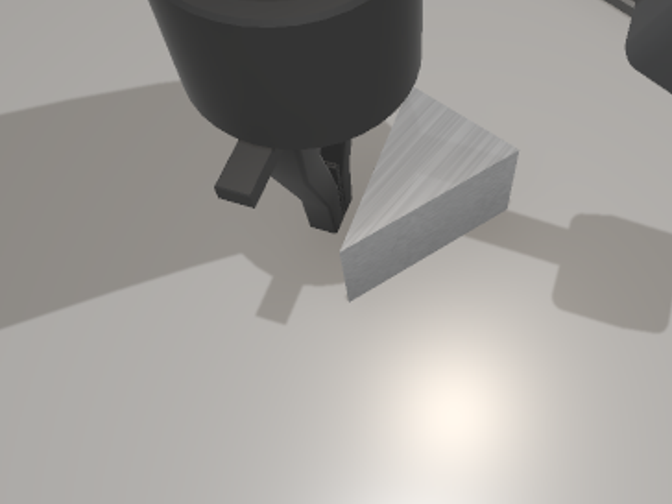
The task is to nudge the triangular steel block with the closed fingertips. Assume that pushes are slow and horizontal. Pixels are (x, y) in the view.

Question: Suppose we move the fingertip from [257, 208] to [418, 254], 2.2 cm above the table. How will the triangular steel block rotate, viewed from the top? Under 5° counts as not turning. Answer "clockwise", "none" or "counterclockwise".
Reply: counterclockwise
